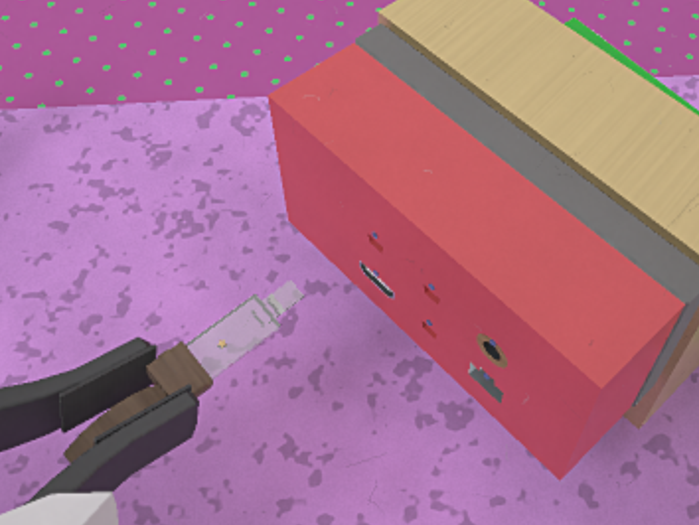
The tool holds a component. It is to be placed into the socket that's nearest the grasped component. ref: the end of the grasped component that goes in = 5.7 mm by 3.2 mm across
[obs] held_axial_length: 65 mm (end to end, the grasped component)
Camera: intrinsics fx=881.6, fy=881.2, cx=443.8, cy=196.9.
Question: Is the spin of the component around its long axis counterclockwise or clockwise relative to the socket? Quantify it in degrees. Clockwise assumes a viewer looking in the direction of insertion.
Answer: Hard to tell from this view: somewhere between 52° clockwise and 10° clockwise. I'd look again from closer, or from another side.
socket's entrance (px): (375, 244)
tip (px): (296, 289)
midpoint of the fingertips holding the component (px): (172, 383)
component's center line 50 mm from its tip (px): (127, 415)
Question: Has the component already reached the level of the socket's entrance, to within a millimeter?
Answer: no
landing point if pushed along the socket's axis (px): (371, 234)
